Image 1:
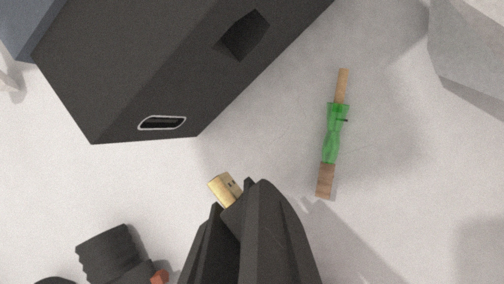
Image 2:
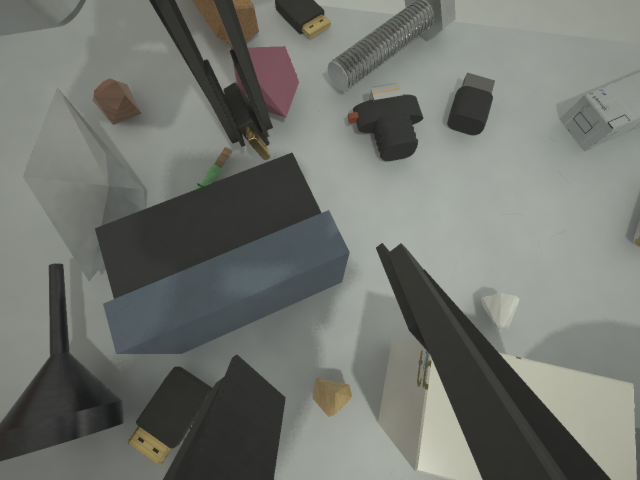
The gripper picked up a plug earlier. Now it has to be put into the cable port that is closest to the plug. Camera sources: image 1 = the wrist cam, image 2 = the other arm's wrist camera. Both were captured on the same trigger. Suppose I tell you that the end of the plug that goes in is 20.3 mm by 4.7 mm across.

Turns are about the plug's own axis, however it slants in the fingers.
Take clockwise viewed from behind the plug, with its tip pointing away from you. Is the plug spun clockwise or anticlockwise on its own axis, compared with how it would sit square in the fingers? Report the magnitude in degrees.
Clockwise, 11°
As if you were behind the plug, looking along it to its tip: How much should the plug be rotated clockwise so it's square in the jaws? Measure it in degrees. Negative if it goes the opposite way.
-11
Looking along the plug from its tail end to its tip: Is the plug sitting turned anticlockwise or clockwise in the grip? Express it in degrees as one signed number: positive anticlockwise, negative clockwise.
-11
